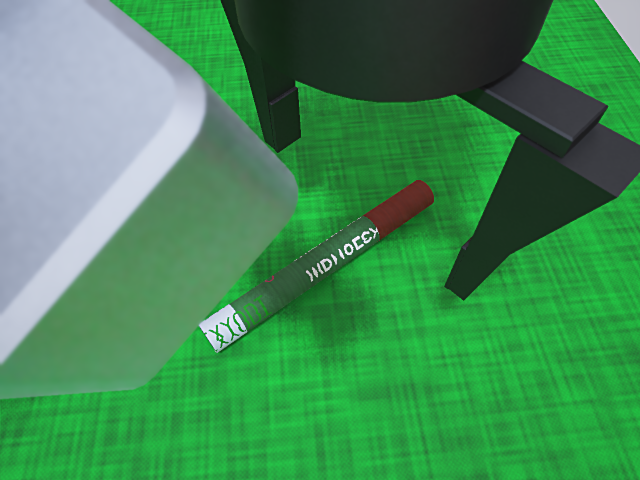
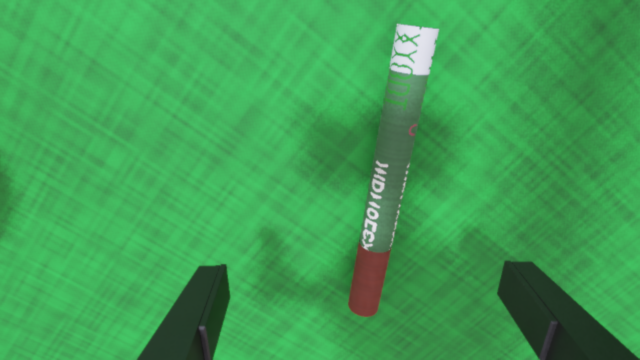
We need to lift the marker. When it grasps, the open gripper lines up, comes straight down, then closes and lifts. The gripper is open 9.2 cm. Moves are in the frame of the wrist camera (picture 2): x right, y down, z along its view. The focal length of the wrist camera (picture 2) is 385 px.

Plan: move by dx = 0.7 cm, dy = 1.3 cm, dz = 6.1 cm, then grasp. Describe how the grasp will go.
It slips out of the fingers as they lift.
